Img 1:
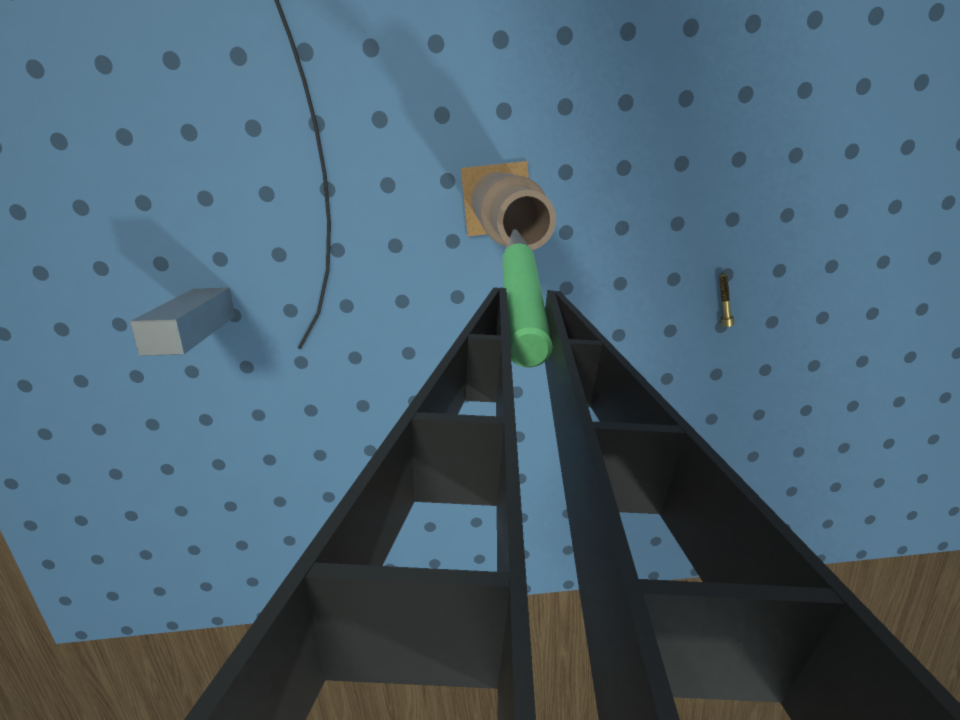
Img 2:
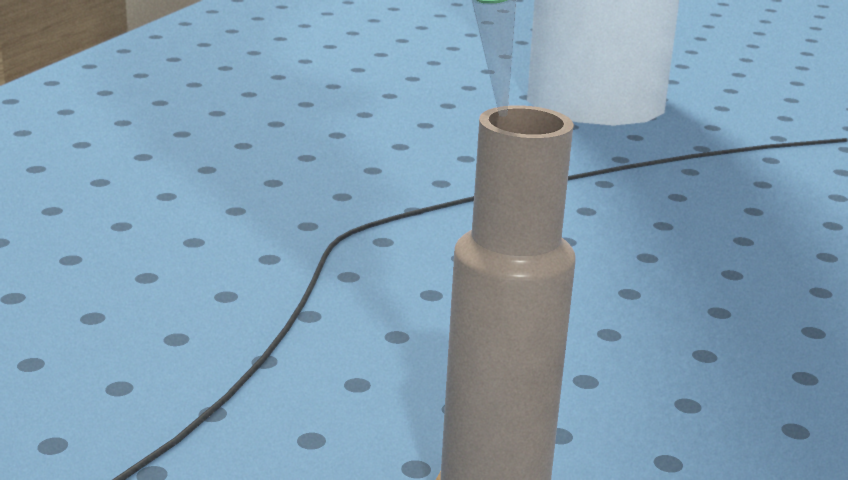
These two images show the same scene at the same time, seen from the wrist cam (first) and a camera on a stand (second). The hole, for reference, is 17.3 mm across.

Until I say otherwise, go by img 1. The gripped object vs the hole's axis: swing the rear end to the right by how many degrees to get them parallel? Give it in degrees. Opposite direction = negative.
5
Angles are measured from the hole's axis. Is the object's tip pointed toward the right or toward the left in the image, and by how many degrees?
Toward the right, 5°
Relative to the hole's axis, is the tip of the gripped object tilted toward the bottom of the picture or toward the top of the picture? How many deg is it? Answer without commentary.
up, 9°
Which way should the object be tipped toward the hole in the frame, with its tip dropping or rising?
dropping
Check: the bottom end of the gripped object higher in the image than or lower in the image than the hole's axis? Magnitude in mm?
lower, 4 mm
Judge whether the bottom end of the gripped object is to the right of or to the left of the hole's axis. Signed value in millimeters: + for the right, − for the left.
-4
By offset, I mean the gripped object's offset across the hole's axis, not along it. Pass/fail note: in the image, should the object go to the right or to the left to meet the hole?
To the right
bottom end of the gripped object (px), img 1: (515, 231)
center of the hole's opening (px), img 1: (526, 220)
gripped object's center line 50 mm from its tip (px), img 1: (521, 284)
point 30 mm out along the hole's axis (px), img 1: (541, 231)
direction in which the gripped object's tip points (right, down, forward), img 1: [0.02, -0.51, 0.86]
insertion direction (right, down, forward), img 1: [-0.07, -0.36, 0.93]
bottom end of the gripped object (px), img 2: (503, 114)
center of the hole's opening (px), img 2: (526, 121)
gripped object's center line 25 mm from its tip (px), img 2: (495, 11)
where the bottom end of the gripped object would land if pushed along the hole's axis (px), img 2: (502, 122)
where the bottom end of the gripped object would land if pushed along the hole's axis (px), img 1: (514, 231)
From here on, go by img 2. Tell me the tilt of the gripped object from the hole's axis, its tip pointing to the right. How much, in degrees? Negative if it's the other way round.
8
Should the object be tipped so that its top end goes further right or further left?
right
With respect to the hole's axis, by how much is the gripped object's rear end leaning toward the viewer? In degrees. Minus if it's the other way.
7
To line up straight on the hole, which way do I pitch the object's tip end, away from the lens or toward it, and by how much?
Toward the lens, 7°
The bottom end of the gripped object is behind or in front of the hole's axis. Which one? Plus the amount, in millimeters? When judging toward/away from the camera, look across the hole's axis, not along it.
in front, 2 mm
